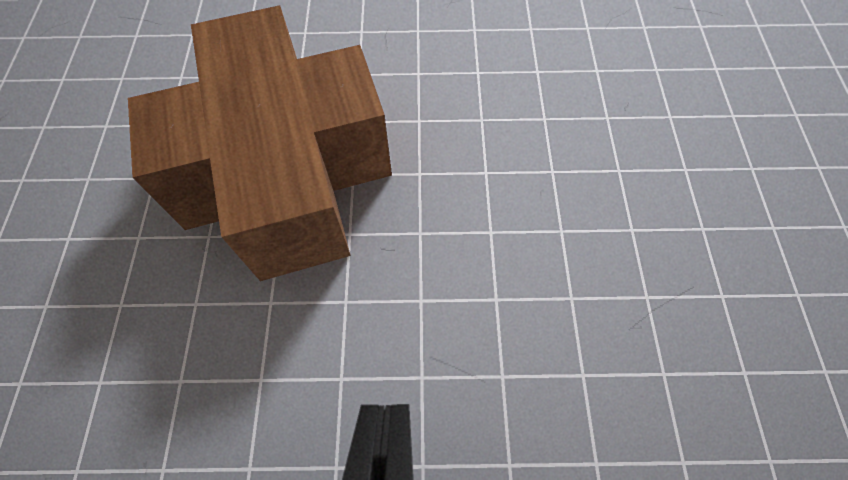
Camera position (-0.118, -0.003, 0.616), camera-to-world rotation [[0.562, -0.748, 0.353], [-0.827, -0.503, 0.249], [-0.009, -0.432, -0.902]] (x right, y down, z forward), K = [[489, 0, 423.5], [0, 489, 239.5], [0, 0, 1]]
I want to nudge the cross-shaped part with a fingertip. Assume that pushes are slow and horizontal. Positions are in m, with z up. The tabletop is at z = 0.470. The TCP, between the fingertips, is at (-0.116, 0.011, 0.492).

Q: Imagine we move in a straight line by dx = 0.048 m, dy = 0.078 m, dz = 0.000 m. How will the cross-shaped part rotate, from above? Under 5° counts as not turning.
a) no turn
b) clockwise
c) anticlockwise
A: a

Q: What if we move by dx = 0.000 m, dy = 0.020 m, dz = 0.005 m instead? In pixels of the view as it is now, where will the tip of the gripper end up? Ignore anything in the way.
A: (318, 377)

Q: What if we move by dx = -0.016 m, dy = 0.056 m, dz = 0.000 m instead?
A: (169, 352)

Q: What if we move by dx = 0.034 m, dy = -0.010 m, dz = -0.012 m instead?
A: (488, 347)
